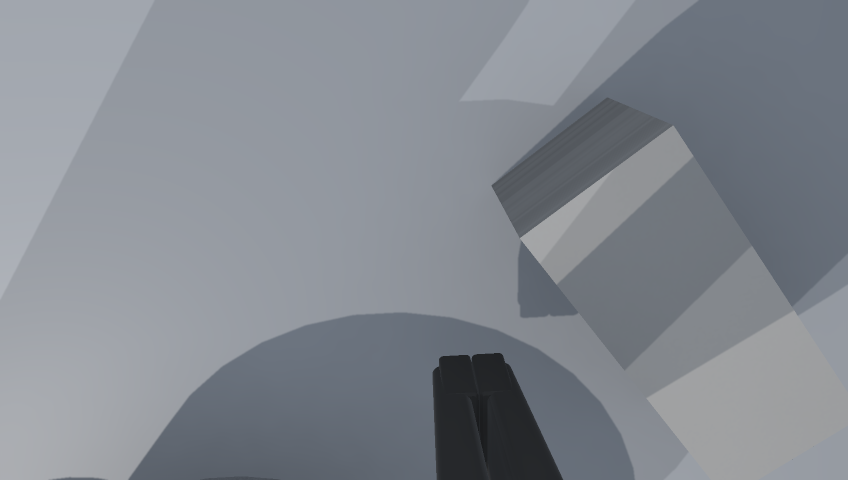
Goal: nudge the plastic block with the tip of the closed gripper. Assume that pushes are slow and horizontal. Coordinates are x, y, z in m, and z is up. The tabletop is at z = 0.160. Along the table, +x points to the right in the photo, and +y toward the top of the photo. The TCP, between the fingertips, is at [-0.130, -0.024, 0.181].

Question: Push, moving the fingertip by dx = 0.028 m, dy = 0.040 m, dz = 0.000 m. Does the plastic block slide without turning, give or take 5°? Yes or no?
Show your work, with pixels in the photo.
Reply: The push goes from [471, 394] to [622, 210].
In the photo, it goes mostly up.
The center of mass is at [665, 293]. Projected to the push's height, it's at [672, 300].
The push's line passes left of the center of mass.
Pushing up, left of the center of mass, turns it clockwise.
Answer: No
